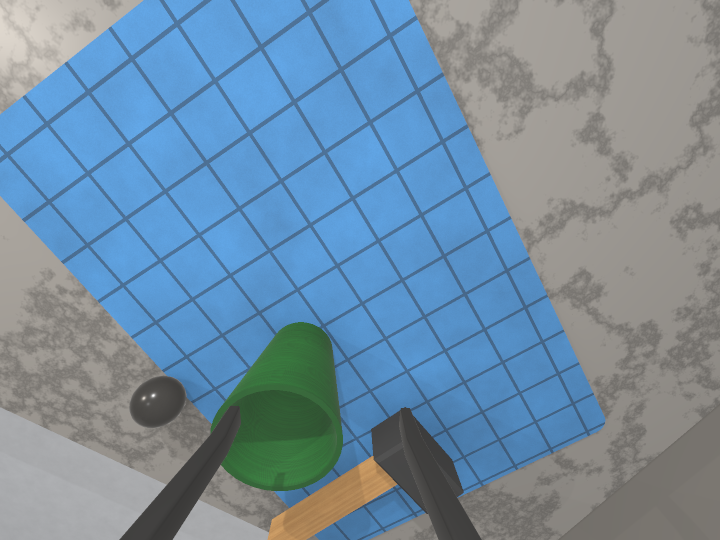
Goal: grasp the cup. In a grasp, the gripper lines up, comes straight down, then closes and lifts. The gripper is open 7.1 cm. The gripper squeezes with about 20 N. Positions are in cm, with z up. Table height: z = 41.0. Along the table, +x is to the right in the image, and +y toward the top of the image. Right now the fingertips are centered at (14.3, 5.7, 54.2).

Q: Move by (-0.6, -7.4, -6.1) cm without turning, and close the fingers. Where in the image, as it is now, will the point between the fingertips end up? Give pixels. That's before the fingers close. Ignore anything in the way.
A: (324, 442)

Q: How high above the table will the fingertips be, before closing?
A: 7.1 cm

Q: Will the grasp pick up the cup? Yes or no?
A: No
